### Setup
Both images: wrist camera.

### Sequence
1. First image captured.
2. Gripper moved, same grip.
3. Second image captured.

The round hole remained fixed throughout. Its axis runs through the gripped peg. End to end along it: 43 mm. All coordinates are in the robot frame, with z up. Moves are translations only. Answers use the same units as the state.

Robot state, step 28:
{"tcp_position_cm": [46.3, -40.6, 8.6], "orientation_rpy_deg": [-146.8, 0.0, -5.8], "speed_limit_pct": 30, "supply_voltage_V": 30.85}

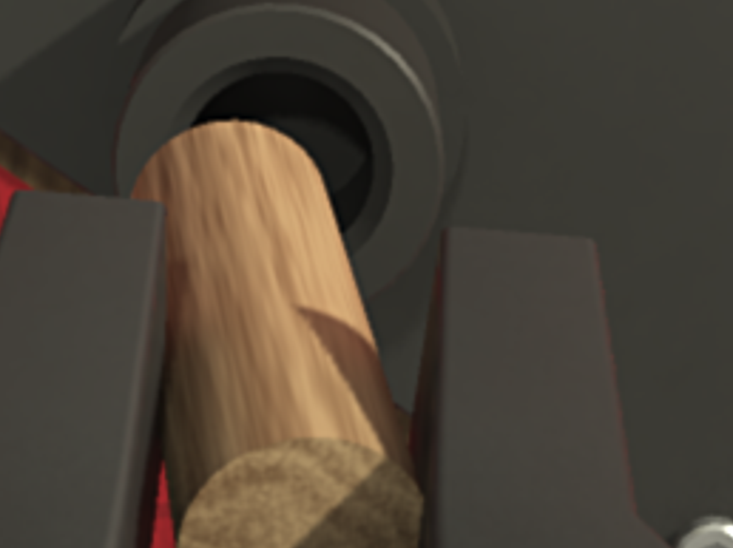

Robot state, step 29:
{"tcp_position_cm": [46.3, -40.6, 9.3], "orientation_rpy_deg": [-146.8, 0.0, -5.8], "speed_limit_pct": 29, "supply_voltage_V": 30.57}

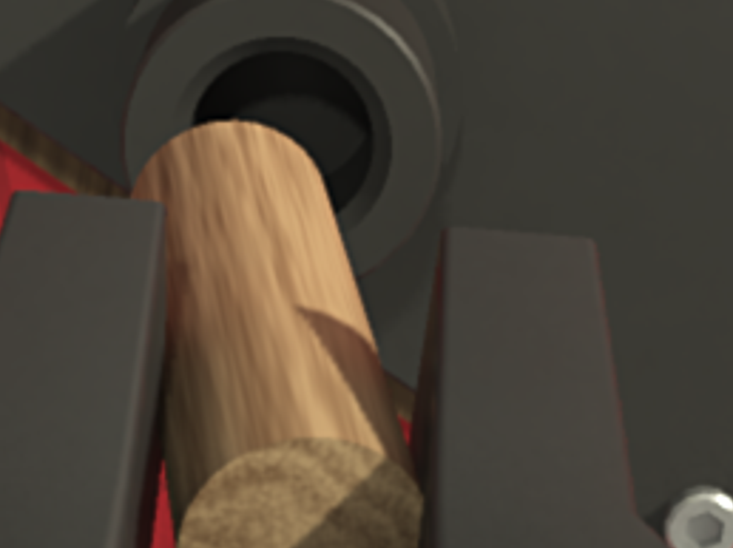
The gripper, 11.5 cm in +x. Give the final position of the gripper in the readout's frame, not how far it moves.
[57.8, -40.6, 9.3]
